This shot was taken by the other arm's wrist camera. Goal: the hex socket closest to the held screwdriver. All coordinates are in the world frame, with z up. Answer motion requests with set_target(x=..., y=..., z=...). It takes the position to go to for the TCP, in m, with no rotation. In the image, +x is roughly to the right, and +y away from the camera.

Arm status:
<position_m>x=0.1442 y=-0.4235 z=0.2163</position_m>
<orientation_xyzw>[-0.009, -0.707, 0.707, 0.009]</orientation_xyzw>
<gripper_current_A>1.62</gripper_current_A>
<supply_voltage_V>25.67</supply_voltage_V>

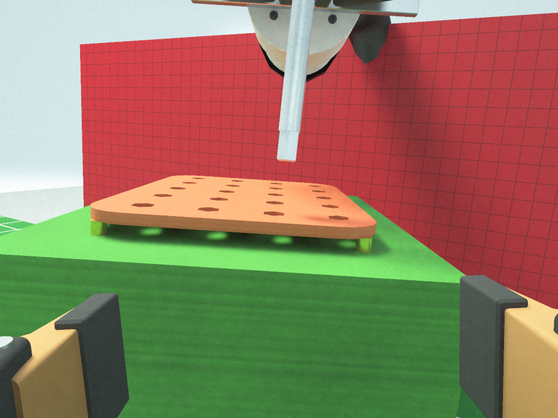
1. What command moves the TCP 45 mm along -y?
set_target(x=0.1442, y=-0.4685, z=0.2163)

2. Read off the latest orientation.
[-0.009, -0.707, 0.707, 0.009]
